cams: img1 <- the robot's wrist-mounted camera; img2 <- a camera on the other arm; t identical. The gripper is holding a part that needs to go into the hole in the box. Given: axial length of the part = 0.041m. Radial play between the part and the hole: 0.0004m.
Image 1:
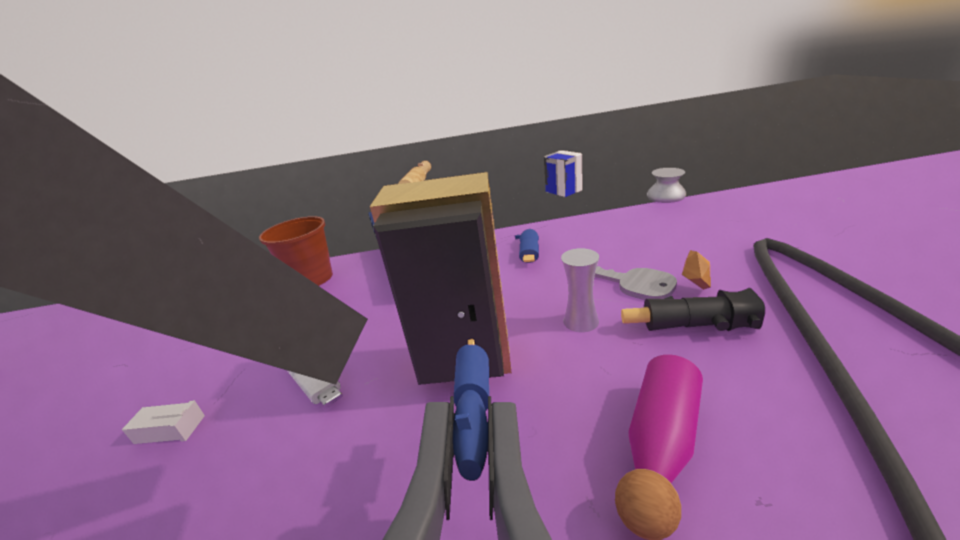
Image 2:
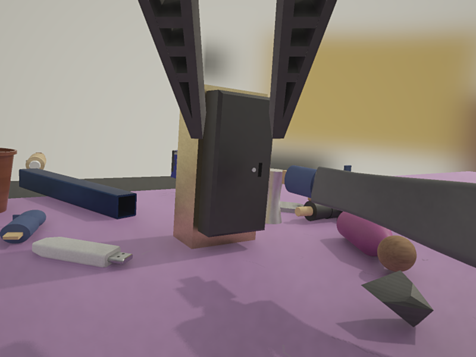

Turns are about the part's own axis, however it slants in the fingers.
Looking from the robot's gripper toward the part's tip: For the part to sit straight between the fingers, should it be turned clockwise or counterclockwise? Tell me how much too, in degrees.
clockwise, 11°
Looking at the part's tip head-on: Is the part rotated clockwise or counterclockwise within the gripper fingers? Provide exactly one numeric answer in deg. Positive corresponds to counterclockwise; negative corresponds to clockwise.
-11
